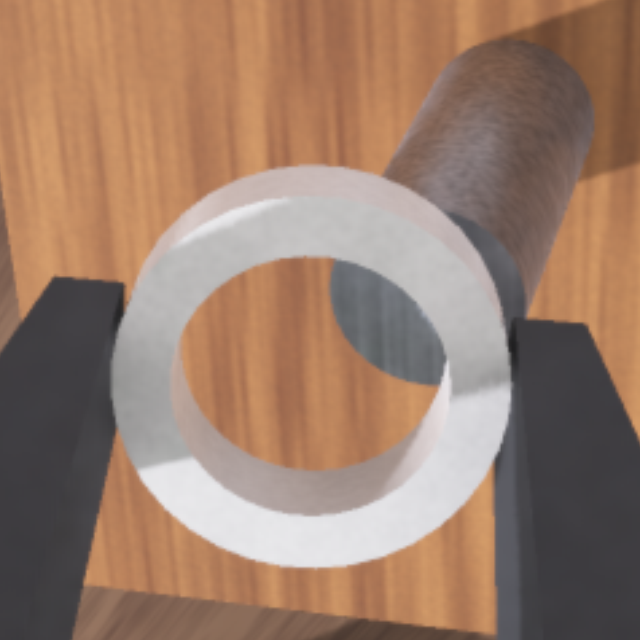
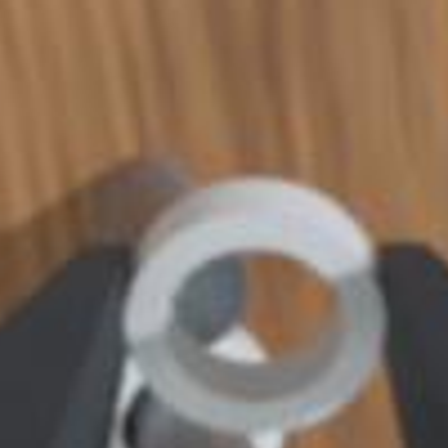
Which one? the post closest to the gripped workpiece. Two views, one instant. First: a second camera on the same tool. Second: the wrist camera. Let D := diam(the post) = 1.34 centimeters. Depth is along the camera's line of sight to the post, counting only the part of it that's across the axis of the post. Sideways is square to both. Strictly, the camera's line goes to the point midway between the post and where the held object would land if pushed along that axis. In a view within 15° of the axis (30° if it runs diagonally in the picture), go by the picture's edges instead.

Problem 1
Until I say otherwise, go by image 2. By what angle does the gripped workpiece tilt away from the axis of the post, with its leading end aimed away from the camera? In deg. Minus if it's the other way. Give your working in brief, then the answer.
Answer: Leading end at [254, 287]
10 mm back along its center line: [255, 343]
If it were straight, that would be at [277, 326]
The difference has a component of 6.2 px away from the camera
At about 9.52 px/mm, that's 6.2 / 9.52 = 0.7 mm
Its back end leans asin(0.7 / 10) = 4° that way, so its leading end points towards the camera
So: -4
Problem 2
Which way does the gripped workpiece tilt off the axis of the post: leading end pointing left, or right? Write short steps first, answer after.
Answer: Leading end at [254, 287]
10 mm back along its center line: [255, 343]
If it were straight, that would be at [277, 326]
The difference has a component of 27.1 px left
At about 10.49 px/mm, that's 27.1 / 10.49 = 2.6 mm
Its back end leans asin(2.6 / 10) = 15° that way, so its leading end points right
So: Right
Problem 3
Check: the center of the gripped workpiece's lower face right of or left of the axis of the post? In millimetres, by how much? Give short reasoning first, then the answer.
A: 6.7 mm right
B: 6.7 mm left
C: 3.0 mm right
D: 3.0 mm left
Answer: Leading end at [254, 287], post at [186, 295]
Gap along the axis ≈ 5.5 mm
Pushed straight on, it lands at [243, 268]
Its miss has a component of 62.8 px right
Scale that way ≈ 9.44 px/mm
Offset = 62.8 / 9.44 = 6.7 mm
So: A
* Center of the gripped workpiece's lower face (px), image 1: [313, 349]
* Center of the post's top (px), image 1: [426, 298]
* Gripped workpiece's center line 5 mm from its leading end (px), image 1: [310, 377]
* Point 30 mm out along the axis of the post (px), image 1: [310, 545]
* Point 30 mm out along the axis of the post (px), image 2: [245, 428]
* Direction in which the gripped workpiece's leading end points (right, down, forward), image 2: [0.01, -0.37, 0.93]
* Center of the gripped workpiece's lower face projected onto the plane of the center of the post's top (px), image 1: [333, 311]
